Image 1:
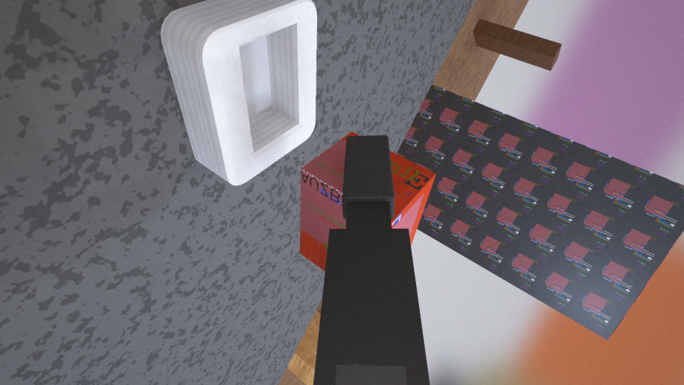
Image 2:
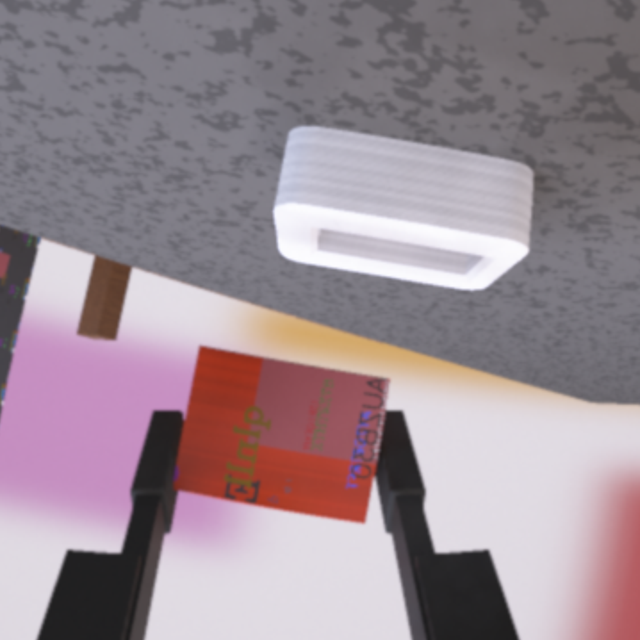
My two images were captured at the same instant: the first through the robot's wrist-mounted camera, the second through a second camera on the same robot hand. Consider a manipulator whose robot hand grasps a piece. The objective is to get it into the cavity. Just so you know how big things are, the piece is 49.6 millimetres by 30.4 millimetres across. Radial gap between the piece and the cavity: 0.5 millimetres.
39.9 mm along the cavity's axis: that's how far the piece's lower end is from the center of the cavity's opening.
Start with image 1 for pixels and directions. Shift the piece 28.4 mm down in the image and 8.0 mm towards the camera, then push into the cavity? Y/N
No. That move goes the wrong way. Roll the piece 2° counterclockwise, as seen from its back end. Move the piece 28.4 mm up in the image and 8.0 mm towards the camera. Then guide it straight in.
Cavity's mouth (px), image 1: (277, 93)
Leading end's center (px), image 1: (324, 195)
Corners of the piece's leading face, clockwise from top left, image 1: (300, 167), (351, 131), (341, 214), (299, 253)
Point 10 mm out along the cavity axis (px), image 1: (294, 101)
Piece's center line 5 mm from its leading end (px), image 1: (333, 201)
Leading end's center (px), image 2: (293, 367)
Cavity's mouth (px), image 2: (397, 257)
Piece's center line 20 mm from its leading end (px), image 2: (280, 438)
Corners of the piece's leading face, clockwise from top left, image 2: (199, 344), (390, 378), (374, 385), (211, 356)
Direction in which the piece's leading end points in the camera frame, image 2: [0.18, -0.96, 0.22]
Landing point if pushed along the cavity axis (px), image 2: (317, 230)
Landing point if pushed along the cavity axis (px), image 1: (257, 154)
